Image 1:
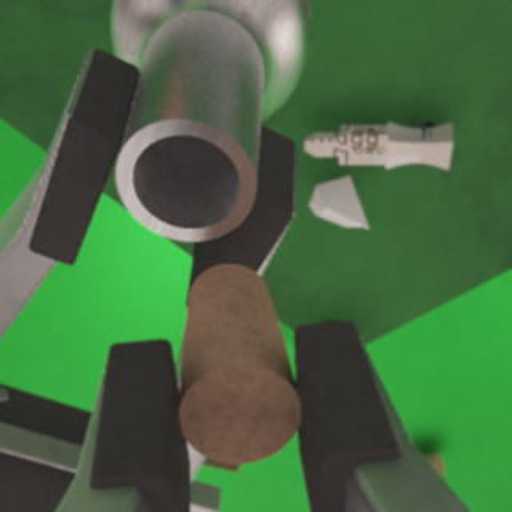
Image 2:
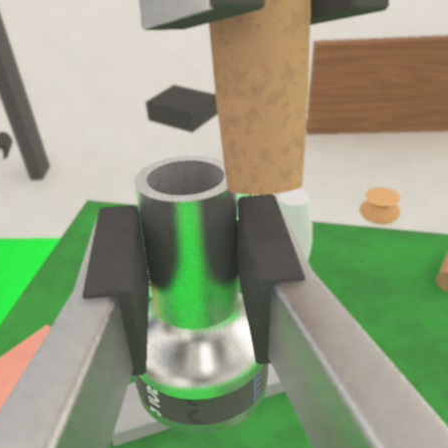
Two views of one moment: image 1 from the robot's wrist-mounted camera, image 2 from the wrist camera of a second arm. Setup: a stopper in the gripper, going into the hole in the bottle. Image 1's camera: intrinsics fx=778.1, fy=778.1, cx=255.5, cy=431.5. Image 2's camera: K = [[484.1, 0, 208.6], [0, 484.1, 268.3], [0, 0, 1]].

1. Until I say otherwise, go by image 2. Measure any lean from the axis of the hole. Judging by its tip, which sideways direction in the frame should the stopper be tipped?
Left
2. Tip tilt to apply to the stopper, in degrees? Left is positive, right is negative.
+2°
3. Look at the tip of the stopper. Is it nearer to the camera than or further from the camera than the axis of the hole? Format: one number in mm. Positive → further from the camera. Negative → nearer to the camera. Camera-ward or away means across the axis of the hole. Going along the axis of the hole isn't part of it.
-15
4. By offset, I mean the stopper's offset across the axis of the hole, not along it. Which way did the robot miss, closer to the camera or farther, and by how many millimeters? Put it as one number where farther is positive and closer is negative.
-15 mm
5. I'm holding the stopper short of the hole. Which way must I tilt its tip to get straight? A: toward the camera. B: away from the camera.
B
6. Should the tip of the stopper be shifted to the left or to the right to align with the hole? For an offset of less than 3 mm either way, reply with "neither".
left
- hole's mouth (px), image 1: [186, 184]
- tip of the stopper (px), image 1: [229, 301]
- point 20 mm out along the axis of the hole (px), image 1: [174, 260]
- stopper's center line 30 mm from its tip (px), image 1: [237, 390]
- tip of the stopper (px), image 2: [264, 186]
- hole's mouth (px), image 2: [185, 176]
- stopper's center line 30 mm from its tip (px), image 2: [259, 22]
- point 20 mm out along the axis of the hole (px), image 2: [178, 90]
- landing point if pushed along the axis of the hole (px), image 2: [264, 206]
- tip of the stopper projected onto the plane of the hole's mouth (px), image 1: [230, 284]
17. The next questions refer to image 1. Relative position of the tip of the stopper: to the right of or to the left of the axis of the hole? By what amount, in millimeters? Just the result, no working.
right, 10 mm
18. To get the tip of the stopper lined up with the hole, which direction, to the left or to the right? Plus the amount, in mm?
left, 10 mm
